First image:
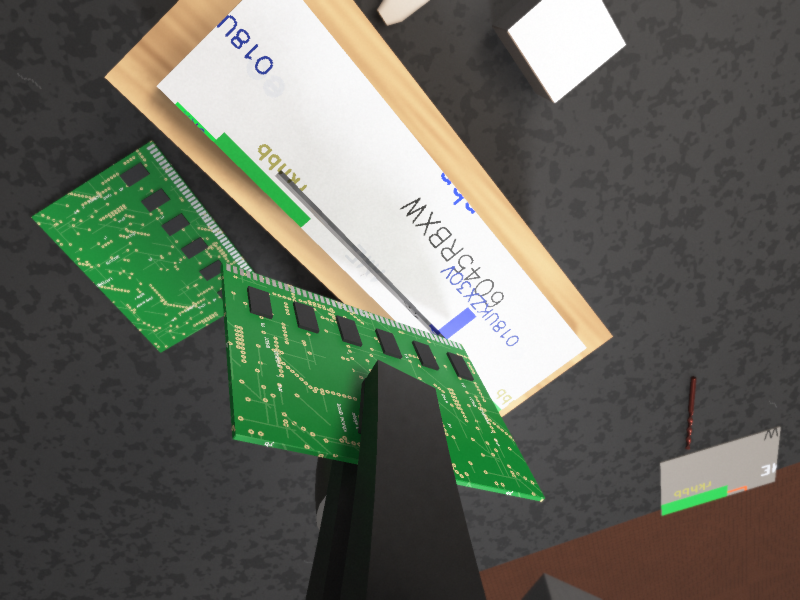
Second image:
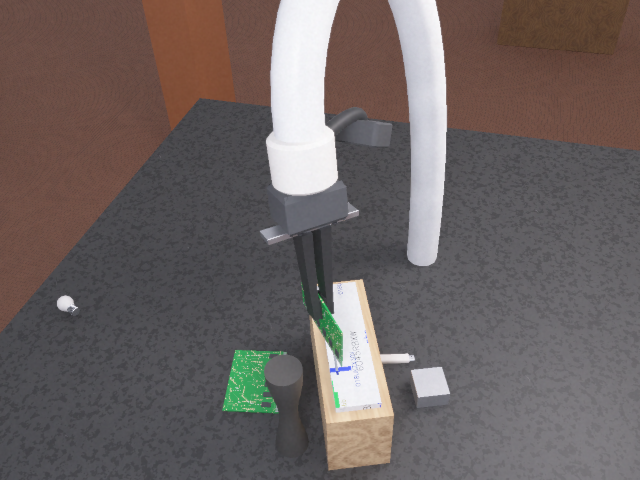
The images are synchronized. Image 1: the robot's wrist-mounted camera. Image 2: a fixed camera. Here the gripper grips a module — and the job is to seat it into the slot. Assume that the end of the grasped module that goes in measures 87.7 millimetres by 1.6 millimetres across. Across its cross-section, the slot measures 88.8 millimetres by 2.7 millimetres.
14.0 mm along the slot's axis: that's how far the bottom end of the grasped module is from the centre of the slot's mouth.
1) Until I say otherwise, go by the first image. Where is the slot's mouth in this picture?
[372, 269]
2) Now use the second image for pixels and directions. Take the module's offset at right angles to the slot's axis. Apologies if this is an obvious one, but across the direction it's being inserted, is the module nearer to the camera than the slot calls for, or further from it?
nearer
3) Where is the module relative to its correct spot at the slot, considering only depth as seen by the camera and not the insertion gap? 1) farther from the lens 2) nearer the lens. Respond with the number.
2
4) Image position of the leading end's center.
[322, 333]
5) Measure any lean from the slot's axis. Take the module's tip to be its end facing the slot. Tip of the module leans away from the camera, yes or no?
Yes
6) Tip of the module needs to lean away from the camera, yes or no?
No
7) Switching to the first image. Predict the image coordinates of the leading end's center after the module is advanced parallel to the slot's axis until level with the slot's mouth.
[349, 288]
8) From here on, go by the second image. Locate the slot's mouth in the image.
[332, 341]
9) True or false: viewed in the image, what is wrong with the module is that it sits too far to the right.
False
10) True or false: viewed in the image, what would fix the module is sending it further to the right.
True
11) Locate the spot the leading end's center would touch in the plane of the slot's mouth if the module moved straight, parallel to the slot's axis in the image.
[322, 342]
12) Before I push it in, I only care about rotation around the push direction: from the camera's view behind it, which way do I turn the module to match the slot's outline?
Clockwise
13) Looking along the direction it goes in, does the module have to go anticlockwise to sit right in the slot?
No
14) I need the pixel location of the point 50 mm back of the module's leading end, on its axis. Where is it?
[321, 307]
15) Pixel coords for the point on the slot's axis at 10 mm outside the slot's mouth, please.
[332, 335]
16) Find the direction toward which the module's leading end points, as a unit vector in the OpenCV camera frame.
[0.02, 0.62, 0.79]
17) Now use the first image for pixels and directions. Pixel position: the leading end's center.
[353, 308]
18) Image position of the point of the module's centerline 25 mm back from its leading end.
[371, 360]
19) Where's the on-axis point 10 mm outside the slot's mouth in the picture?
[377, 282]
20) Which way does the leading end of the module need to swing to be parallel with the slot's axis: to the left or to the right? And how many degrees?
right, 4°
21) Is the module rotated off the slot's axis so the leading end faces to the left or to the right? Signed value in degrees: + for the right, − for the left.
-4
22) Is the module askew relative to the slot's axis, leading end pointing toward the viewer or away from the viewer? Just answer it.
toward
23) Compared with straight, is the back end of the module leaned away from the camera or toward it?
Away from the camera
